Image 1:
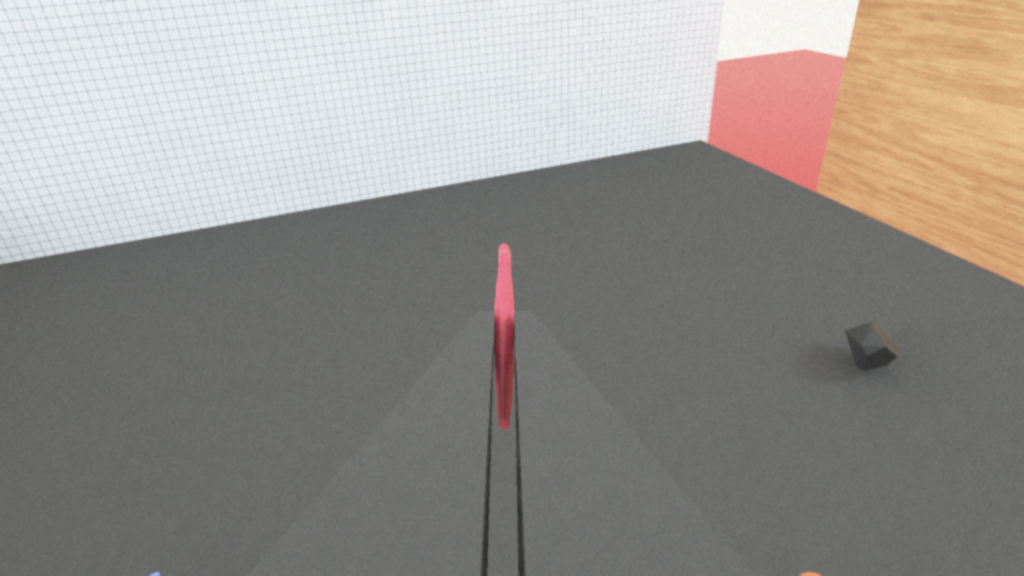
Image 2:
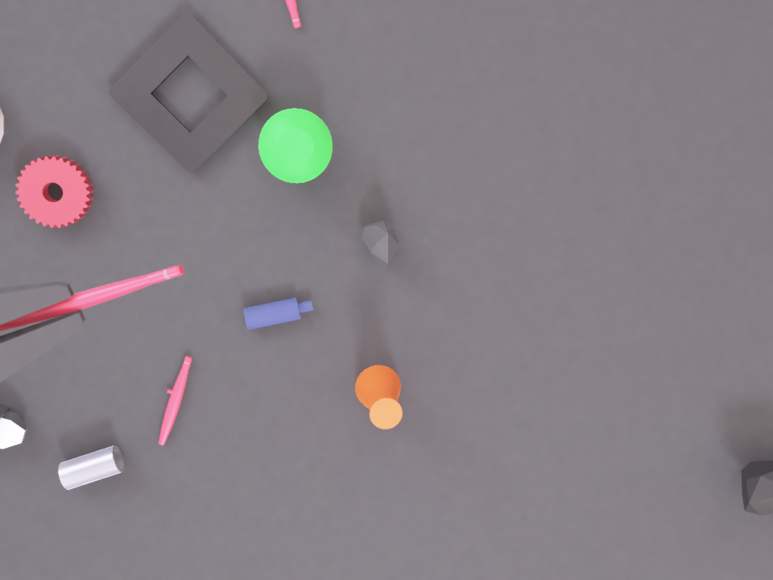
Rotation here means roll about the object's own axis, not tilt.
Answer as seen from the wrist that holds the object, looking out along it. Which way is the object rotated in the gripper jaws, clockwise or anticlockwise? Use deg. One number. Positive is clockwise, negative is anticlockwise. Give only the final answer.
-17
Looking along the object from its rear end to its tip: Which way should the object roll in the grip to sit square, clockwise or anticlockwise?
Clockwise
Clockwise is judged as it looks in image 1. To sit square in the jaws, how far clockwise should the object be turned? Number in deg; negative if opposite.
17
